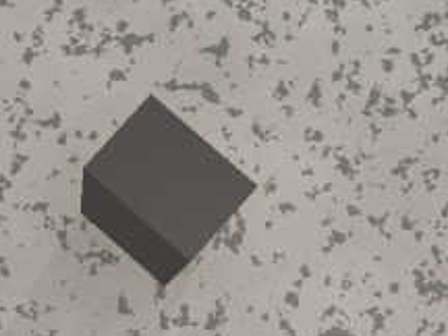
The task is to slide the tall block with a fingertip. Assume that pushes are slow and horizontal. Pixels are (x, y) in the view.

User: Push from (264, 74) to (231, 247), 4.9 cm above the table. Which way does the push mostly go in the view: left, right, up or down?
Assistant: down

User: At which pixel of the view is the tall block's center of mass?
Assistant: (158, 200)

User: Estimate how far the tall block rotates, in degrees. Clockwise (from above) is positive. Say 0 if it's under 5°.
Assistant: 54
